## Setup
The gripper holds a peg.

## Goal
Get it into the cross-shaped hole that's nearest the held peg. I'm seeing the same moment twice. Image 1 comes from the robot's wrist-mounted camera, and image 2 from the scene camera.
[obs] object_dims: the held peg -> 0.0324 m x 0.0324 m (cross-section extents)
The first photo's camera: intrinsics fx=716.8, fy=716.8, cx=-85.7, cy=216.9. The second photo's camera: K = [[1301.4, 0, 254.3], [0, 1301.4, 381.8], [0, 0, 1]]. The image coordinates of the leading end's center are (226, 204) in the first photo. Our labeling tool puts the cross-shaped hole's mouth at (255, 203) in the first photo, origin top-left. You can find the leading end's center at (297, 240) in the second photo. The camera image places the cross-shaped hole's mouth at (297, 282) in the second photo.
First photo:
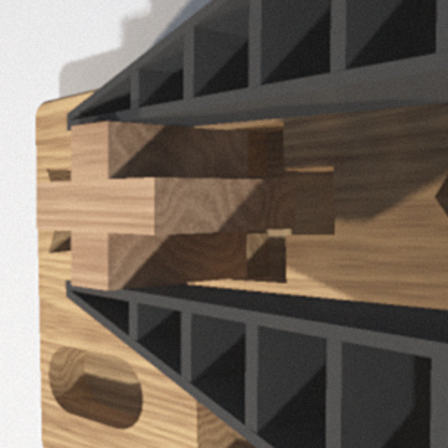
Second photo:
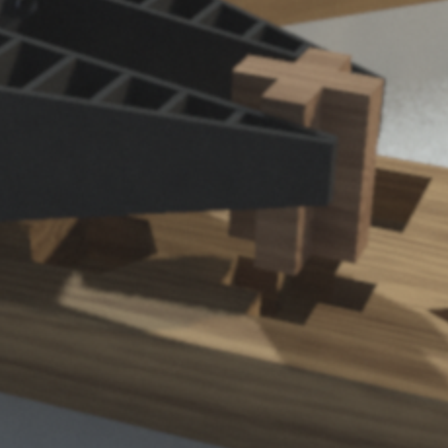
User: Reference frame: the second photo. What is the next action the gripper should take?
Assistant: It's lined up and straight, so guide it straight in.
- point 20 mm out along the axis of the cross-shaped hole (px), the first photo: (199, 203)
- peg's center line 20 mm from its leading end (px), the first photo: (166, 205)
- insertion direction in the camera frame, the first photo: [0.87, -0.01, 0.50]
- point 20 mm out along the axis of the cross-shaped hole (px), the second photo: (302, 210)
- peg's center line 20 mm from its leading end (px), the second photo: (302, 165)
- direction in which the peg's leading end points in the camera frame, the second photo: [-0.04, 0.82, 0.57]
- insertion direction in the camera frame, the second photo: [-0.04, 0.82, 0.57]
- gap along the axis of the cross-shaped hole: 12 mm
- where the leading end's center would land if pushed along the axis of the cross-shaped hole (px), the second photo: (295, 281)
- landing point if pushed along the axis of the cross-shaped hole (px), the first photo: (258, 204)
